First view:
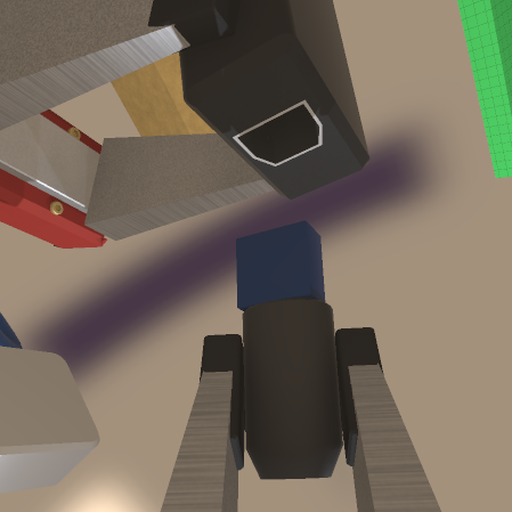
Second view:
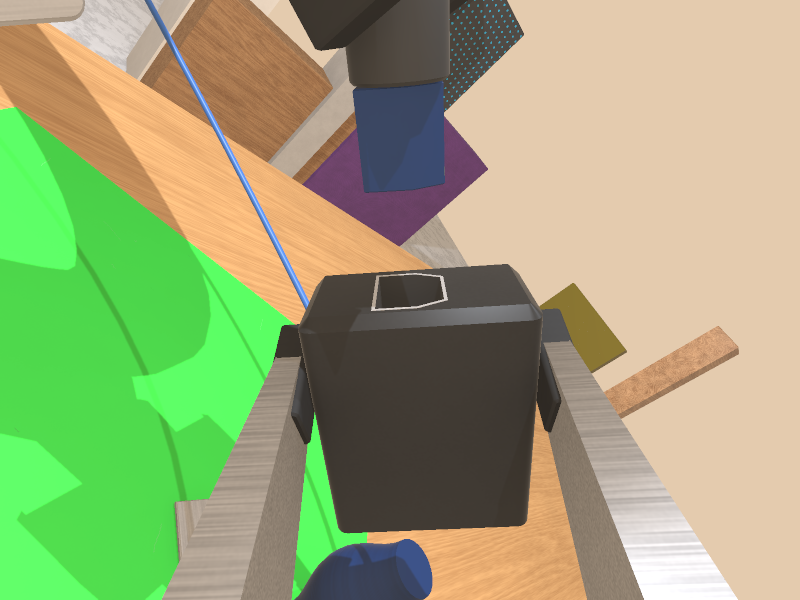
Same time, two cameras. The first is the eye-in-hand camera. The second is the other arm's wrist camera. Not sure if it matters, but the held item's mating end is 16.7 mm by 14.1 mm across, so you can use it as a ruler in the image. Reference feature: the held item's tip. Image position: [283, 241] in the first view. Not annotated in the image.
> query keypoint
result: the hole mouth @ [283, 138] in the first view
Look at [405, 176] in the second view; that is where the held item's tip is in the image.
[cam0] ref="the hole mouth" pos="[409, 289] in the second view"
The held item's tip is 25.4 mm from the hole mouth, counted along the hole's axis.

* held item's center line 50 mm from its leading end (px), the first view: [295, 471]
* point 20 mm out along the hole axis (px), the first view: [296, 211]
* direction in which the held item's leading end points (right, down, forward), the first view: [-0.03, -0.96, 0.26]
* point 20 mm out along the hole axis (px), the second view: [403, 200]
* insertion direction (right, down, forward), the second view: [0.07, 0.90, 0.43]
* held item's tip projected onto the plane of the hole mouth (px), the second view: [413, 298]
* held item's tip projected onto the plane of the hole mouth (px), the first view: [268, 148]
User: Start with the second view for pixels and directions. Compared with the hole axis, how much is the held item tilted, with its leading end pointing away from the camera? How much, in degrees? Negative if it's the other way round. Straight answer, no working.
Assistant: 6.2
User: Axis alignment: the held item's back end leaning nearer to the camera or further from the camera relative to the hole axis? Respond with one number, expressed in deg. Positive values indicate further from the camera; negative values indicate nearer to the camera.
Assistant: -6.2
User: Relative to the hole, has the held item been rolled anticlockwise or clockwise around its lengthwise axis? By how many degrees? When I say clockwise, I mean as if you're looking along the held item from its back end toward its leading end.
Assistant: clockwise, 2.1°
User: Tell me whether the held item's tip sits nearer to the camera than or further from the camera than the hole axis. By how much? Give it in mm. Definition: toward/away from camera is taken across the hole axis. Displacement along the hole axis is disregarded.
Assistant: nearer, 5 mm
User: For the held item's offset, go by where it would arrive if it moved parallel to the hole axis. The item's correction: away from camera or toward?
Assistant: Away from the camera.
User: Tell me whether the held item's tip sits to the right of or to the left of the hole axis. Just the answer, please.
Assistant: right
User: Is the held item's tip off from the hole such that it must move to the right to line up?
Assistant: no
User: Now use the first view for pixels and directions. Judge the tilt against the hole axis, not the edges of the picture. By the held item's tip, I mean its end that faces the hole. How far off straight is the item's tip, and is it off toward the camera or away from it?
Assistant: 2.6°, toward the camera
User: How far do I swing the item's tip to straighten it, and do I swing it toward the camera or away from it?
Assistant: 2.6°, away from the camera
